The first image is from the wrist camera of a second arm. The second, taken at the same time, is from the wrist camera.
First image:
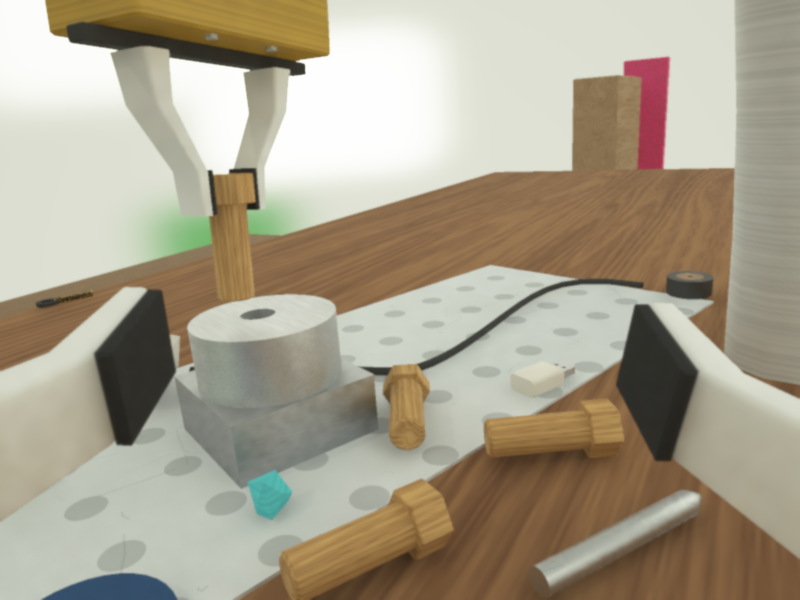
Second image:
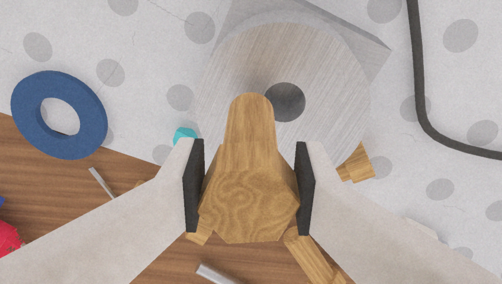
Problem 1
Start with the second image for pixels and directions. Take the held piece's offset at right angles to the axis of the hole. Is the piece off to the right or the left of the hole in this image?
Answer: The left

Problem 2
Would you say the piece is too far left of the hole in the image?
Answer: Yes

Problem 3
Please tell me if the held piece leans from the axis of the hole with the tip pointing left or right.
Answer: Left

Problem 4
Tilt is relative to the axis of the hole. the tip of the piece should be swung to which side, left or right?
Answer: right
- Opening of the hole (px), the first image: (257, 314)
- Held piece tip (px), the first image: (236, 298)
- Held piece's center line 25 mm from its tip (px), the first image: (231, 244)
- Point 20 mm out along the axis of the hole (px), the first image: (252, 273)
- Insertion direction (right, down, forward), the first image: [0.07, 0.95, 0.29]
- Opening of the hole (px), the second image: (284, 102)
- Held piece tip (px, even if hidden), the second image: (251, 112)
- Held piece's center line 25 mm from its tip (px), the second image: (250, 144)
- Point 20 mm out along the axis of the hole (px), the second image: (283, 124)
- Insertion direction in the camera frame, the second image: [0.08, -0.47, 0.88]
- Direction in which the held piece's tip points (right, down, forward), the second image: [0.01, -0.46, 0.89]
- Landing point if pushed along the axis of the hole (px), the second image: (253, 101)
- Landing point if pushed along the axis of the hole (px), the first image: (240, 321)

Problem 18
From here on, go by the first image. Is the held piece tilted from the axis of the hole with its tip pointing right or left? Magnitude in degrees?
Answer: 3° left
